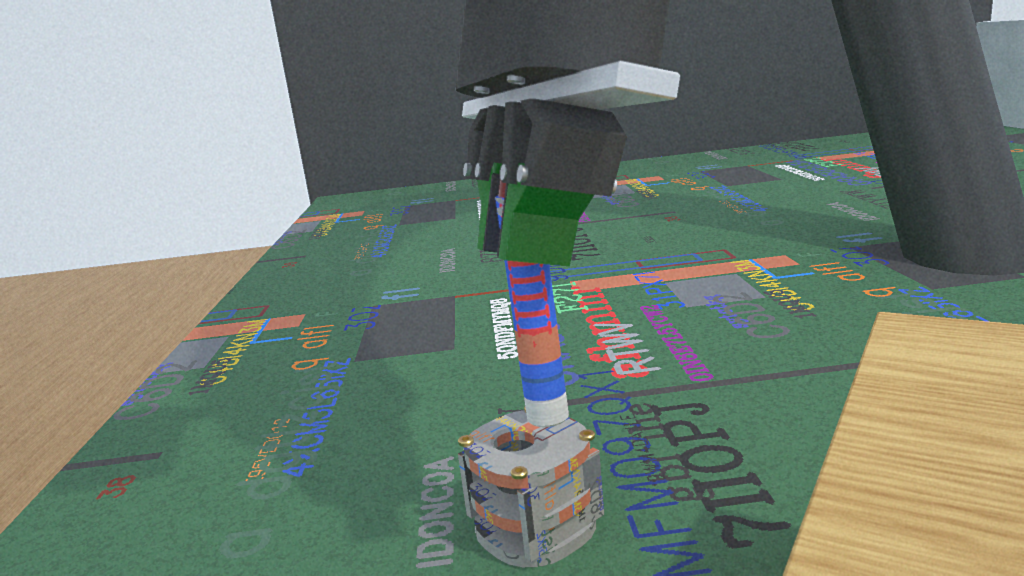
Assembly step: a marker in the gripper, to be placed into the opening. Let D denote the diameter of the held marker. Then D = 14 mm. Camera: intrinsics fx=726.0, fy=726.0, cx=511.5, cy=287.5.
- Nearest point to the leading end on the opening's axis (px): [510, 409]
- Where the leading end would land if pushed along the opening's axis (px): [551, 450]
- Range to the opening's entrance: 26.2 cm
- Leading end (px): [548, 419]
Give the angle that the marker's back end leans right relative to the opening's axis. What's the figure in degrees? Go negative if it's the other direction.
-2
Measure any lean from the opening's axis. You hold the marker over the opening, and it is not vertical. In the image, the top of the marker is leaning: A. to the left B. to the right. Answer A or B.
A
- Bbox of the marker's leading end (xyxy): [530, 412, 566, 427]
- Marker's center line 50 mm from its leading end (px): [528, 275]
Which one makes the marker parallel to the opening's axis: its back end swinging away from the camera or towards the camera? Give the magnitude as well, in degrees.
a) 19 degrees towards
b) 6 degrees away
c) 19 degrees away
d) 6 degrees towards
d
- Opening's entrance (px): [513, 438]
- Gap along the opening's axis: 12 mm
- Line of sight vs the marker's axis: 66 degrees
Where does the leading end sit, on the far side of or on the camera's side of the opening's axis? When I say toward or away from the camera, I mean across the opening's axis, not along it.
Camera's side
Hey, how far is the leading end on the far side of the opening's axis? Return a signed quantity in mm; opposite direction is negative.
-10
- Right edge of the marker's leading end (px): [566, 417]
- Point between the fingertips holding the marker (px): [521, 257]
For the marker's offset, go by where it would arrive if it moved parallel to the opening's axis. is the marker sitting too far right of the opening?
yes
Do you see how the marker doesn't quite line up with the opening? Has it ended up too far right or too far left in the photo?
It's ended up too far right.
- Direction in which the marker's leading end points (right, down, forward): [0.14, 0.96, 0.22]
